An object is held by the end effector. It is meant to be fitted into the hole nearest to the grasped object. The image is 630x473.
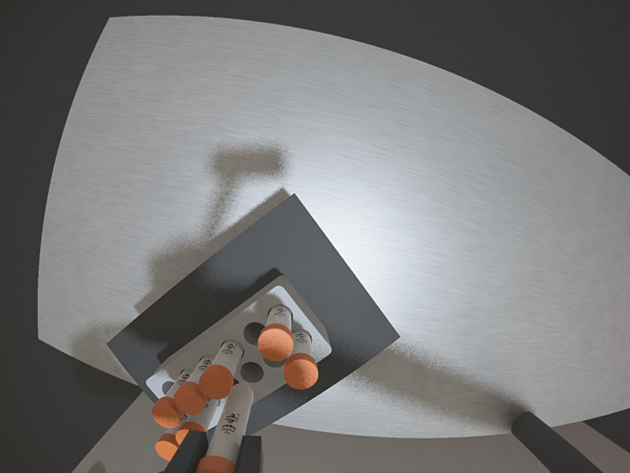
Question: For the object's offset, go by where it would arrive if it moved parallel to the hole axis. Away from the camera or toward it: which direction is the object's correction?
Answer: Toward the camera.
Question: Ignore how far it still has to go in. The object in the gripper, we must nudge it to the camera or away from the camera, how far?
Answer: To the camera, 3.1 mm.
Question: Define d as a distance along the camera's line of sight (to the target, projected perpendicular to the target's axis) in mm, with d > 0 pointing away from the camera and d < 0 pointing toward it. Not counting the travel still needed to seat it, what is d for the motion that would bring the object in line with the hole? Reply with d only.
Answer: -3.1
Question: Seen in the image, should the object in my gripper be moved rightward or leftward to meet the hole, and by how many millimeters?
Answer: Rightward, 2.1 mm
